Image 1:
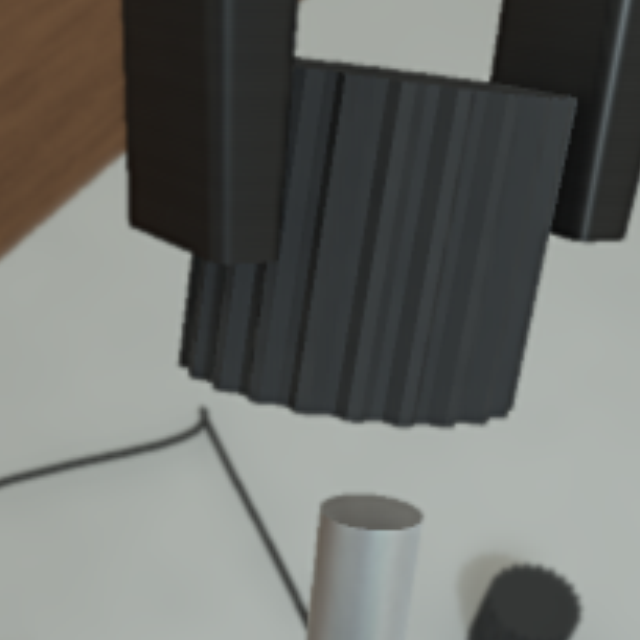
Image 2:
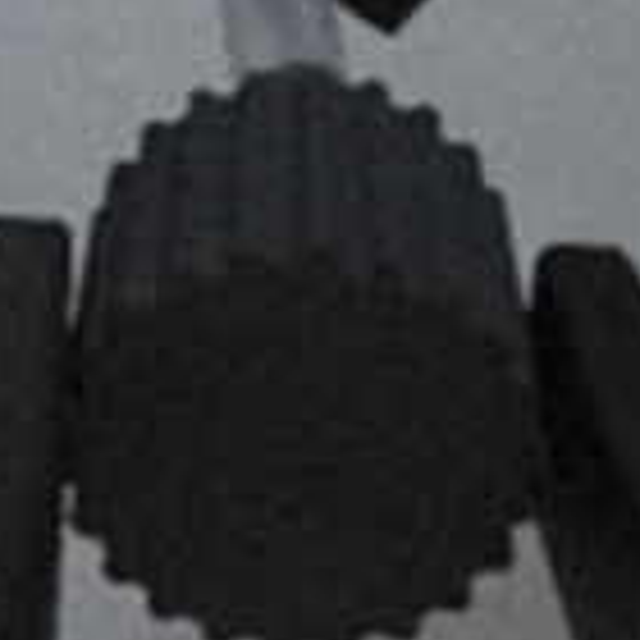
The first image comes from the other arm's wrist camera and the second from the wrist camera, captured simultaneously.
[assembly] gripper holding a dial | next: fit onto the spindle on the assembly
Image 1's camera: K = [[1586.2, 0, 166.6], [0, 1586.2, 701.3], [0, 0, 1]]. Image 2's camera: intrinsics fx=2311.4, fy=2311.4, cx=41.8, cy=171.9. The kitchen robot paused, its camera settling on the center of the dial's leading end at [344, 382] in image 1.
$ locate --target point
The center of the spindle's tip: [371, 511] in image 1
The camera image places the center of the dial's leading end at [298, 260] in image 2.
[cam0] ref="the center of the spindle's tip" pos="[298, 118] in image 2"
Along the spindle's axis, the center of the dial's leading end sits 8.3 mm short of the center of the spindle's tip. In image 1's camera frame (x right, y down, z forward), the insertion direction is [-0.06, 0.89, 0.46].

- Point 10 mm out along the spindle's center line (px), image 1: [387, 379]
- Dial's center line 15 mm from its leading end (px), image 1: [378, 171]
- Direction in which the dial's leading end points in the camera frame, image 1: [-0.12, 0.91, 0.41]
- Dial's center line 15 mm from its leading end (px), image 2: [298, 395]
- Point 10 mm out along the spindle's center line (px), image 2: [312, 190]
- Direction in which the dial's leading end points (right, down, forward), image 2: [0.10, -0.45, 0.89]
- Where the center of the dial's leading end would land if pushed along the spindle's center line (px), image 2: [287, 197]
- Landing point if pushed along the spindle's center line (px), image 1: [332, 487]
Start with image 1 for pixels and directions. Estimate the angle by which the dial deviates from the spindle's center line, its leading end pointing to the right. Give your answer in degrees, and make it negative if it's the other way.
-3
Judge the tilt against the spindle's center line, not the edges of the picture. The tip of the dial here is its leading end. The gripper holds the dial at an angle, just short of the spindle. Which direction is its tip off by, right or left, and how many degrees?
Left, 3 degrees
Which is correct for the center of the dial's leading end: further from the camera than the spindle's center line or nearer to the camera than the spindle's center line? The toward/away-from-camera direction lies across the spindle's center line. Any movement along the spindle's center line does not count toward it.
Further
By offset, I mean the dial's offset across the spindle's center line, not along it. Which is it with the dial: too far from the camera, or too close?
Too far from the camera, 4.4 mm.
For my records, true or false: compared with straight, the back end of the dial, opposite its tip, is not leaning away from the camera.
False
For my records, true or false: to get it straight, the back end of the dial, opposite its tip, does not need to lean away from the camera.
True
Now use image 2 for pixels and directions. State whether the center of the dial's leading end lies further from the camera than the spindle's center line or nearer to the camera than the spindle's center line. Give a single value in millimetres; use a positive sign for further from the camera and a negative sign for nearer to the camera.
5.2
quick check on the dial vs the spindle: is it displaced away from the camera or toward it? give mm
away from the camera, 5.2 mm
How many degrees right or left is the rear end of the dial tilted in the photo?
5° left.
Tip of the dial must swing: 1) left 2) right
1
